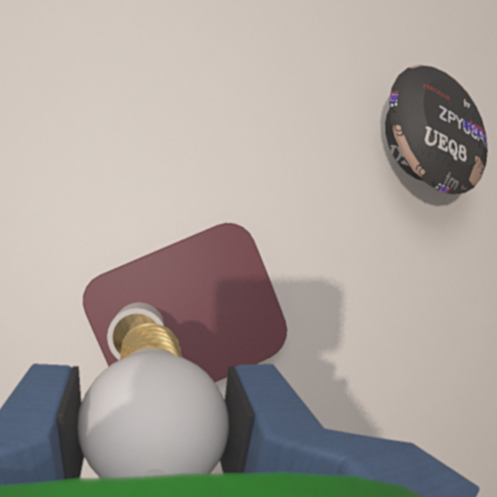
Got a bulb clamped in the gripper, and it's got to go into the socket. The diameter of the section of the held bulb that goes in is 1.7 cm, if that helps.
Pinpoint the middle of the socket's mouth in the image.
(136, 337)
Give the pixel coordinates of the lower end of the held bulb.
(150, 348)
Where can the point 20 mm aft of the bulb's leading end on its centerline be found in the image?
(151, 385)
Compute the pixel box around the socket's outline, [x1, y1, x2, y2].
[112, 313, 161, 361]
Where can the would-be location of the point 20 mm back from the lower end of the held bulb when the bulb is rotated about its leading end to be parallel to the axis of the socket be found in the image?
(149, 366)
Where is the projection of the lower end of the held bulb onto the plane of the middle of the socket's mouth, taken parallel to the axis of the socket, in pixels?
(151, 330)
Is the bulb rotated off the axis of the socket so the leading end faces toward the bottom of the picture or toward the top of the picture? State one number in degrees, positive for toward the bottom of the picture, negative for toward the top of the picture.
-14
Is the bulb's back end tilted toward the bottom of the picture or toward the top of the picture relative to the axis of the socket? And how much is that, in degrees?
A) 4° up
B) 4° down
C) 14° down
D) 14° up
C
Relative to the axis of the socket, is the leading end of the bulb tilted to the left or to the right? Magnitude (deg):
2° left
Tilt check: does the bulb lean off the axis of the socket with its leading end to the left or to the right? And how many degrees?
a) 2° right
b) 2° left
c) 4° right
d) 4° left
b
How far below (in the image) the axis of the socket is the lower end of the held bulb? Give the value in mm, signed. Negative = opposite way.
-2.6
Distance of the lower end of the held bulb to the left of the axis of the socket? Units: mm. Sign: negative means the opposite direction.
-5.3
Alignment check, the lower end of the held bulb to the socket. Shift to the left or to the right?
Left
